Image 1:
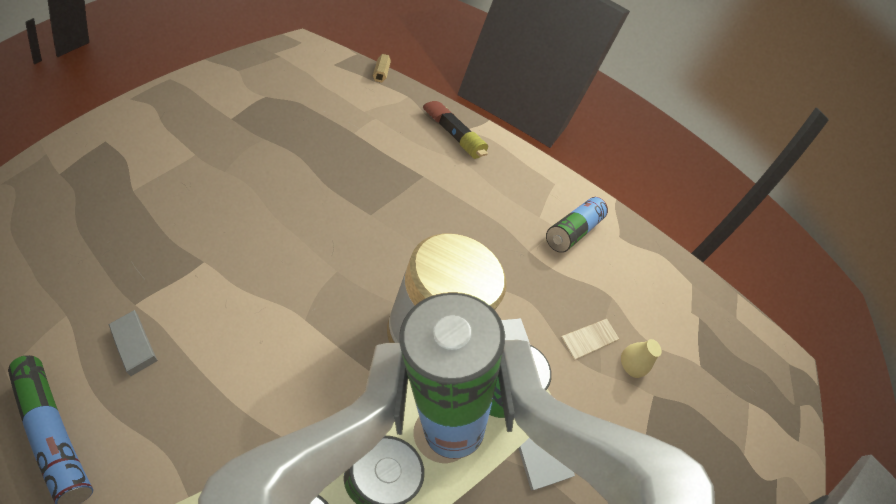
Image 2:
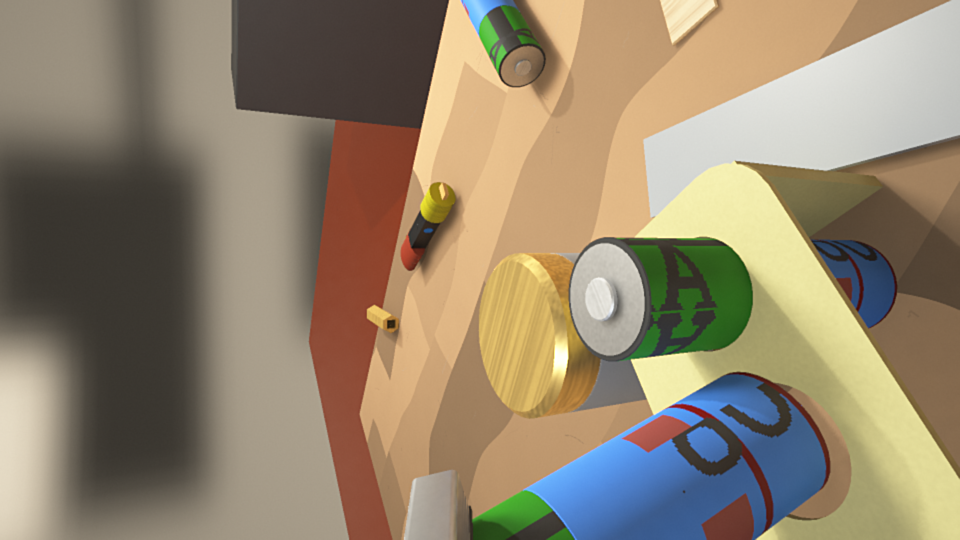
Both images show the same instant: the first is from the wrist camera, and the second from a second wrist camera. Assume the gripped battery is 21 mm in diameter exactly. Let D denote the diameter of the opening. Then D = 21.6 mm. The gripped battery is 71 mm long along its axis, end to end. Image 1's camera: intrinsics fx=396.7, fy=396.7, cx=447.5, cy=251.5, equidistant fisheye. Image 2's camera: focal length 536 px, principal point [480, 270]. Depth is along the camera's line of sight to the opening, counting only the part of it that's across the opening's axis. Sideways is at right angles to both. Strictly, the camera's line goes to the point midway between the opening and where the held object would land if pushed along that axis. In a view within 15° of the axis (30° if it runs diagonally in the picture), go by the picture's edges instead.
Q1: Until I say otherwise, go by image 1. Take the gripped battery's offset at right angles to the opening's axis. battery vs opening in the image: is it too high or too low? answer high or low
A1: high
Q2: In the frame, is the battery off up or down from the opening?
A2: up
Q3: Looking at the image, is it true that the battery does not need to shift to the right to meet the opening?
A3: Yes
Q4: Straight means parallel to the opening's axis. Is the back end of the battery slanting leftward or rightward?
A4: It slants leftward.
